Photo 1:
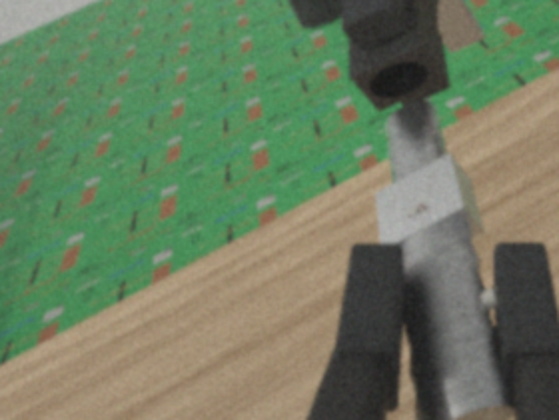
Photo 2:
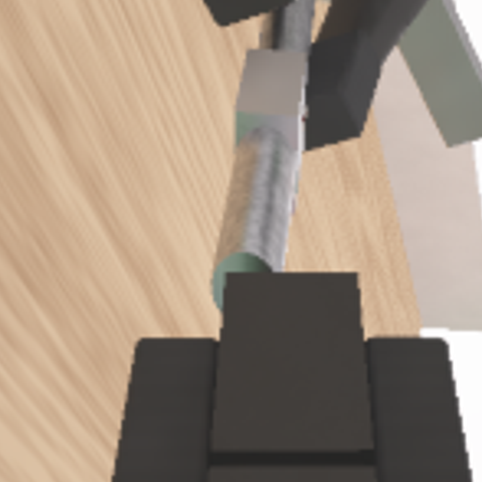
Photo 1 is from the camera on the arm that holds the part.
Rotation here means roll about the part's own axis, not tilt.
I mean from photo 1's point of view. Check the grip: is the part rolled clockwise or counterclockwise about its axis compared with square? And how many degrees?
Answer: 29° counterclockwise
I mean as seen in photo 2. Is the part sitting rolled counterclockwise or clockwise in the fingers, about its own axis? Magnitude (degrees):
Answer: 29° clockwise
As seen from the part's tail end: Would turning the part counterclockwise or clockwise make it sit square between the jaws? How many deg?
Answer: 29° clockwise
